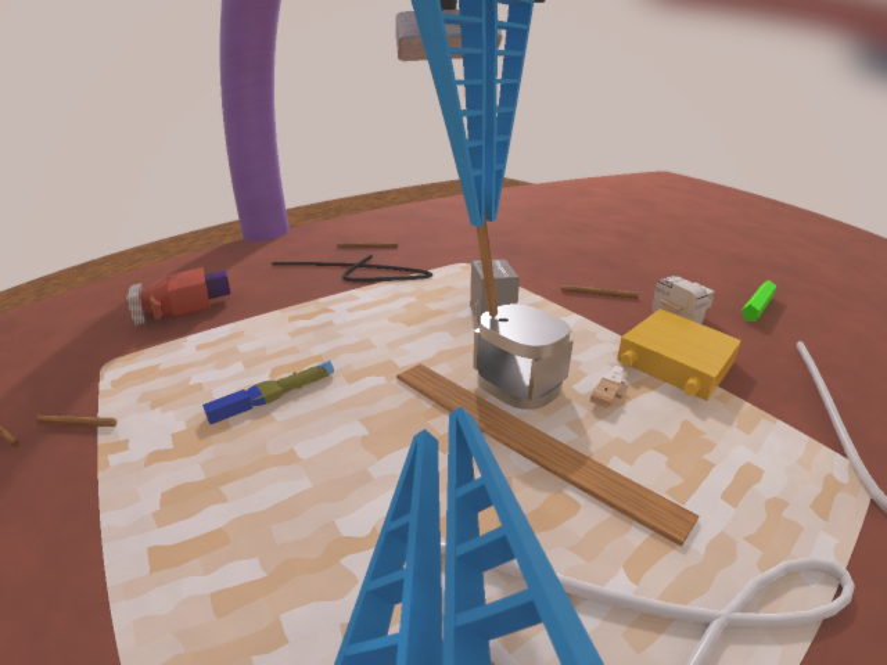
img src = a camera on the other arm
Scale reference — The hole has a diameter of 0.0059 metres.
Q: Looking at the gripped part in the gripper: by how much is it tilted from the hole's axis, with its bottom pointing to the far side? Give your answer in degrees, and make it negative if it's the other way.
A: 9
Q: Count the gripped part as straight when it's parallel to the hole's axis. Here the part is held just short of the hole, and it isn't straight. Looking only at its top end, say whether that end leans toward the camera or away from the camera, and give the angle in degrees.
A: Toward the camera, 9°
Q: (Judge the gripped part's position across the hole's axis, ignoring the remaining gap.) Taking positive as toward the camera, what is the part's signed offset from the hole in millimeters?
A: -2.7 mm
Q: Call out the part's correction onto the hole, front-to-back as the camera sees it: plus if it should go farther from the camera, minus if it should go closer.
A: -2.7 mm
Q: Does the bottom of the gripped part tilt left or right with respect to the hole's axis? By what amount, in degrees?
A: Right, 8°
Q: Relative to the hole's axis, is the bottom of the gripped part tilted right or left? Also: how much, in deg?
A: Right, 8°
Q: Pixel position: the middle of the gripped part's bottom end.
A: x=493, y=316
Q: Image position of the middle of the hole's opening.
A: x=503, y=319
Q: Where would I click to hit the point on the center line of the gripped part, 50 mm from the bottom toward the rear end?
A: x=483, y=237
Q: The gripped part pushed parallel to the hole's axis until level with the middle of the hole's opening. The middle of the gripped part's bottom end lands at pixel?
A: x=493, y=317
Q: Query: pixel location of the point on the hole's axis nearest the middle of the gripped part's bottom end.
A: x=503, y=319
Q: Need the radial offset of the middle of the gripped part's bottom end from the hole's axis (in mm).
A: 6.3 mm
